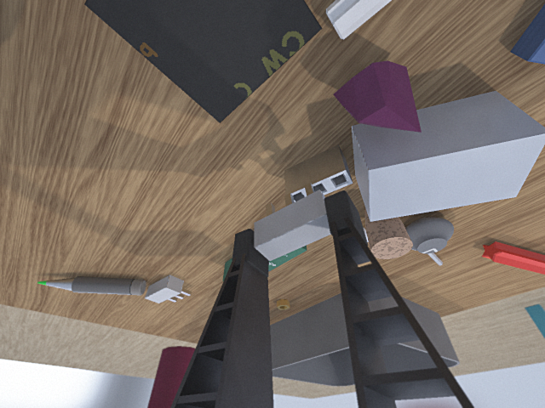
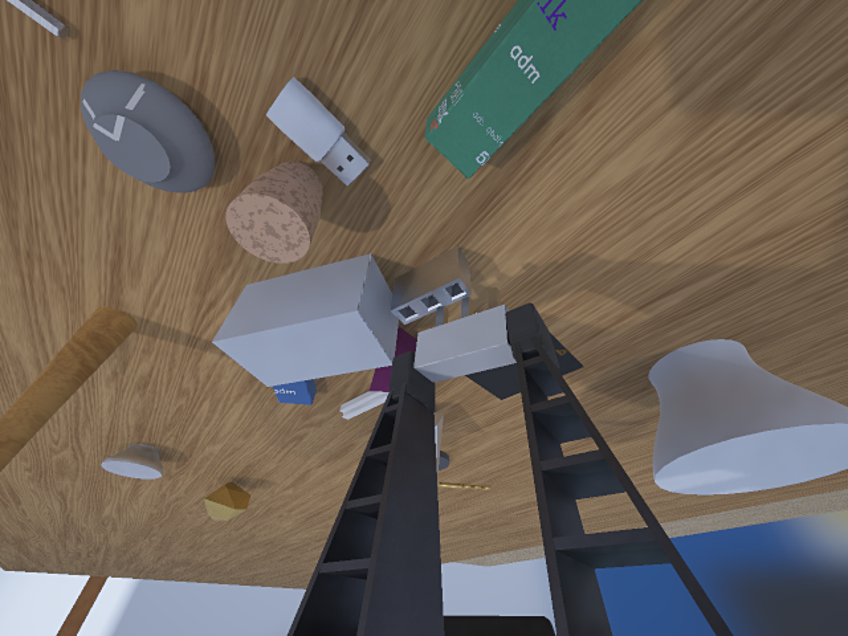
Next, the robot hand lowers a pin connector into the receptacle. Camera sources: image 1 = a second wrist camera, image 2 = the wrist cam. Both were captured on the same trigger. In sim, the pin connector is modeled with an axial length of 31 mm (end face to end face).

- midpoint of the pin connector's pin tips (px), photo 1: [289, 196]
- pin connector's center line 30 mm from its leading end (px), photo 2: [466, 363]
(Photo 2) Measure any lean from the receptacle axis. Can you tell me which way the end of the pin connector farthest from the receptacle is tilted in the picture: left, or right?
Left
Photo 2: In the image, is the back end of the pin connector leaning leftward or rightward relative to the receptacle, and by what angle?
Leftward, 3.8°
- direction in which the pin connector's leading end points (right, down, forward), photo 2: [0.07, -0.79, 0.61]
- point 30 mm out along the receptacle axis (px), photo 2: [428, 360]
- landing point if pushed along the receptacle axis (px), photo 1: [288, 194]
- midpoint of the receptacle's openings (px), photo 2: [430, 303]
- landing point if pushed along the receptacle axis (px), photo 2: [467, 297]
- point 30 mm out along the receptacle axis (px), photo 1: [326, 235]
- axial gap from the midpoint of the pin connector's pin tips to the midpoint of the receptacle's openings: 1.7 mm
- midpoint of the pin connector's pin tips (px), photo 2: [467, 300]
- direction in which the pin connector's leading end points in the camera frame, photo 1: [-0.06, -0.66, 0.75]
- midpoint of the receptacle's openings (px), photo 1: [318, 189]
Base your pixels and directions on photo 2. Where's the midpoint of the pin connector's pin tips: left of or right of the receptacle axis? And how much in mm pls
right, 15.6 mm
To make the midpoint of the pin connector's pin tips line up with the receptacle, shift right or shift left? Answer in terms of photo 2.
left
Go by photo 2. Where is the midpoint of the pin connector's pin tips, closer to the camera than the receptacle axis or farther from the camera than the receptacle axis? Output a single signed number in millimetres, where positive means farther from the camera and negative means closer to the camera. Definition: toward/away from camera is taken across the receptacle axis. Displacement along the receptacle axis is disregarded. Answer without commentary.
-2.7
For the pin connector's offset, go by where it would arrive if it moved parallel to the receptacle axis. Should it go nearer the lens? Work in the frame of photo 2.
No
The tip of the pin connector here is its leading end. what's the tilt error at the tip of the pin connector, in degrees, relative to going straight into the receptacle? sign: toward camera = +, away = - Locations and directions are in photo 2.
+5.5°
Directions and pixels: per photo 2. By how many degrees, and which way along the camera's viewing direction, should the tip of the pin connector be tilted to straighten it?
5.5° away from the camera
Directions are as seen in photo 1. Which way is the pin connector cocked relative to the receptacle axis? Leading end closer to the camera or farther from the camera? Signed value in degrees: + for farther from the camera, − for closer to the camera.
5.0
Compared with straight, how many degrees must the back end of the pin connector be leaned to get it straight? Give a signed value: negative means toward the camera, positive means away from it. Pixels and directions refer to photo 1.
+5.0°
